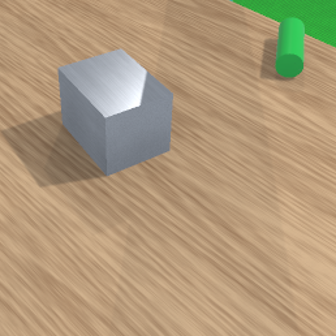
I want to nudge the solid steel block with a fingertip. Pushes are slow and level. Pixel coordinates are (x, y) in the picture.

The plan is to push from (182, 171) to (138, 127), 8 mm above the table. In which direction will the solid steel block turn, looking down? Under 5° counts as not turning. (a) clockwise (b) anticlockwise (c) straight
b
